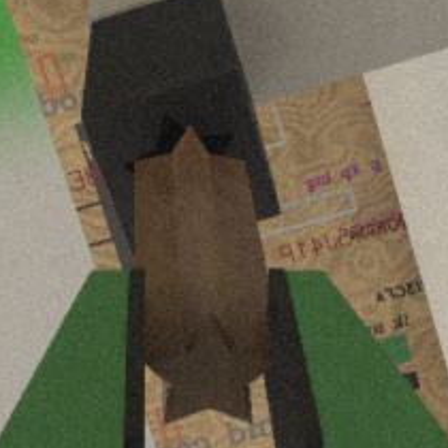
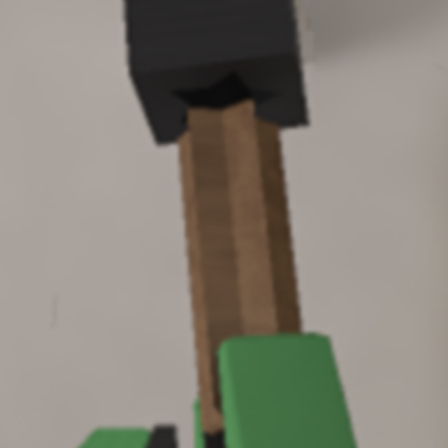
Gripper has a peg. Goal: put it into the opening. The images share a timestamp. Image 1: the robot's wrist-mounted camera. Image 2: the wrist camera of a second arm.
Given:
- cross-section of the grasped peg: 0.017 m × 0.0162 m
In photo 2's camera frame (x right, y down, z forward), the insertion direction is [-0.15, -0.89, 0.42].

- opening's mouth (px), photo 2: [223, 101]
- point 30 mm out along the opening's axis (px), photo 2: [239, 267]
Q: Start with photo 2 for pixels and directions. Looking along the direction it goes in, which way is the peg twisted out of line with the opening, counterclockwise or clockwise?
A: It's twisted 18° clockwise out of line.
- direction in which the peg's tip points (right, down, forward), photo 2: [-0.15, -0.89, 0.42]
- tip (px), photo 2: [225, 121]
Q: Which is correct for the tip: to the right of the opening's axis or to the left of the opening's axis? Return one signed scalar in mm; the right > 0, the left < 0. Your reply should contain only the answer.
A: 0.1
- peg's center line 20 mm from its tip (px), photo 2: [236, 231]
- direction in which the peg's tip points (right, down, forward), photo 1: [-0.01, -0.39, 0.92]
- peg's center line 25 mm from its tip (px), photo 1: [197, 256]
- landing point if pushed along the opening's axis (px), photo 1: [188, 165]
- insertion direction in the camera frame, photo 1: [-0.01, -0.39, 0.92]
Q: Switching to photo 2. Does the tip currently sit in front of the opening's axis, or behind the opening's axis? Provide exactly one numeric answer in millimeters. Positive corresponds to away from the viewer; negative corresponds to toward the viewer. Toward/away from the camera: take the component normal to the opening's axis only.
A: 0.8
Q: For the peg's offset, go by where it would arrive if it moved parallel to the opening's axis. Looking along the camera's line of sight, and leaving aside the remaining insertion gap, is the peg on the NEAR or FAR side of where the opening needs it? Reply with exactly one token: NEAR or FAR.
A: FAR
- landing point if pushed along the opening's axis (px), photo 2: [223, 103]
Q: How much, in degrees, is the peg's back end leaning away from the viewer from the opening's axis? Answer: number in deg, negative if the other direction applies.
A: 0
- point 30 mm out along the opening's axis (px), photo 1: [192, 264]
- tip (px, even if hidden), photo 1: [189, 174]
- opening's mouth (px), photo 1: [183, 166]
